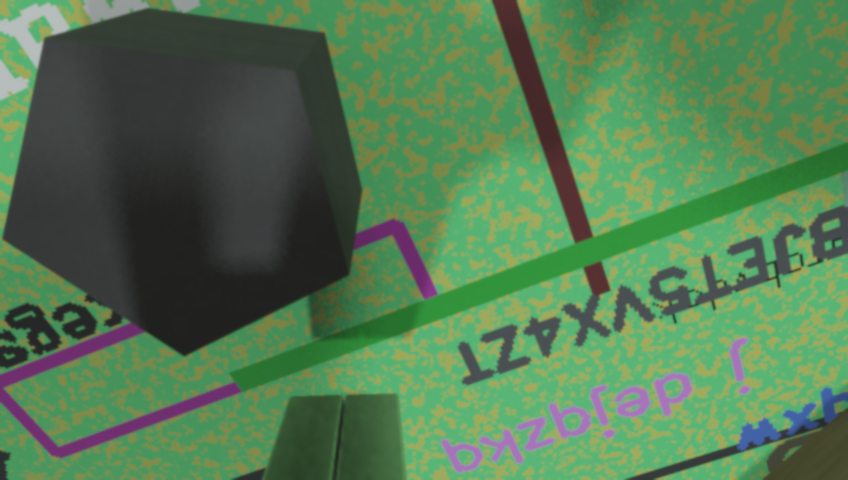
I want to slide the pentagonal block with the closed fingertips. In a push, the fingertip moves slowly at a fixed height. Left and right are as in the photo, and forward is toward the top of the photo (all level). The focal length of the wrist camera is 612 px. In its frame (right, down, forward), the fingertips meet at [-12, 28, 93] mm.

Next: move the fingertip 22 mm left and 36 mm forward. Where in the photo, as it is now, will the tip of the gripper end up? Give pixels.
[154, 206]

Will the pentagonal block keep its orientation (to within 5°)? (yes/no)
no
